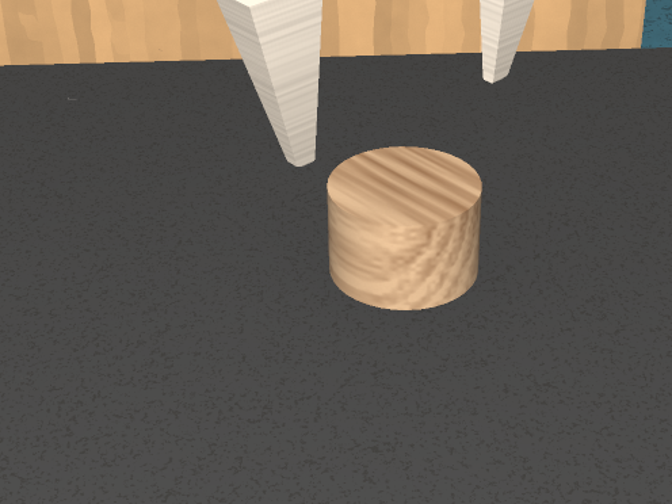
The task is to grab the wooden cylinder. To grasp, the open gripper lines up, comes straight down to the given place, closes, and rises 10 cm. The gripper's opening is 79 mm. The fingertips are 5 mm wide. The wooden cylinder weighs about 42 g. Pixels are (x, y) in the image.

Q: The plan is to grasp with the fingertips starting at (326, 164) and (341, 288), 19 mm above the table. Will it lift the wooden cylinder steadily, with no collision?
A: No
